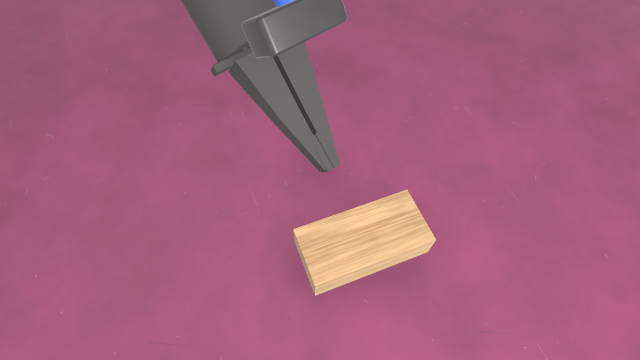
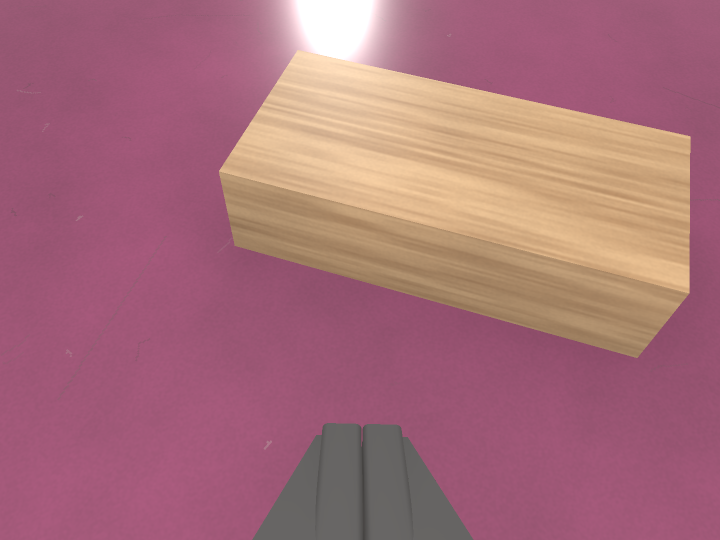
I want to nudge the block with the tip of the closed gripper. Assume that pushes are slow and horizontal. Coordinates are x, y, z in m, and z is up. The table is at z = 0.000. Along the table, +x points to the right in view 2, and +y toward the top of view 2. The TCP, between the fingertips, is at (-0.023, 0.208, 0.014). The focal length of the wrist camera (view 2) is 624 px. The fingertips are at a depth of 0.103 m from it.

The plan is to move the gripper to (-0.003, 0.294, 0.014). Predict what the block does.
It slides, and turns clockwise by about 25° (seen from above).
